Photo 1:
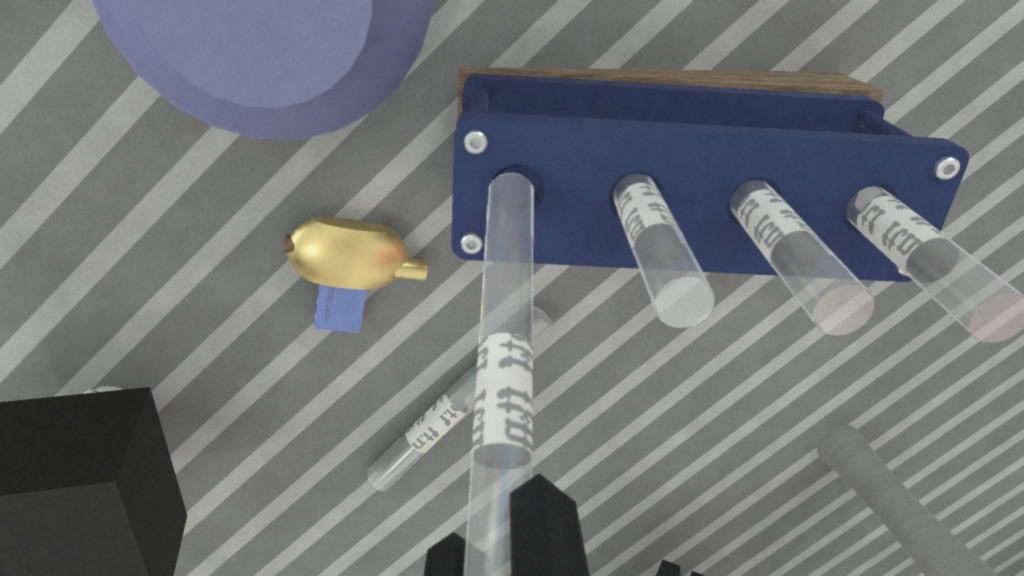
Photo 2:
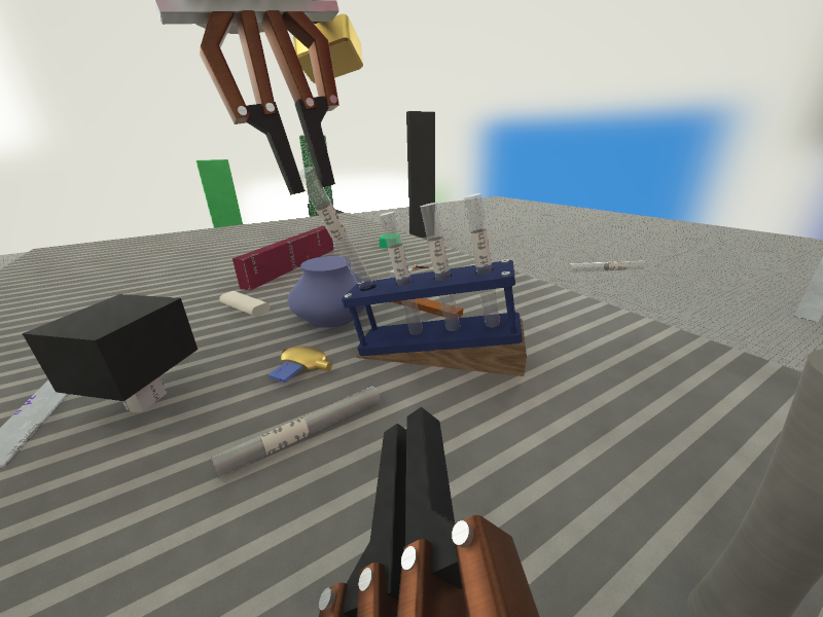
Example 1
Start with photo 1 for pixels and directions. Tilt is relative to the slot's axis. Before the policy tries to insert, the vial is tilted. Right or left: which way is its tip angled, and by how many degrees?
Right, 3 degrees

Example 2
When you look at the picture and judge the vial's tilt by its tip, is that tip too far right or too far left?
The tip is too far right.

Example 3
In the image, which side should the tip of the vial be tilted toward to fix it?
Left

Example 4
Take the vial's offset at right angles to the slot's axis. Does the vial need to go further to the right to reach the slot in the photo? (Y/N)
Y

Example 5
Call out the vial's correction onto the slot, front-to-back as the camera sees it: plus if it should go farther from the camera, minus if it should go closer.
+1.6 mm

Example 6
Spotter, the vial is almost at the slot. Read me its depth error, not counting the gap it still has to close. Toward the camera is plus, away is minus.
+1.6 mm

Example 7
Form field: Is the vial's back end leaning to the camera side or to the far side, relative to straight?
The back end leans 22° to the far side.
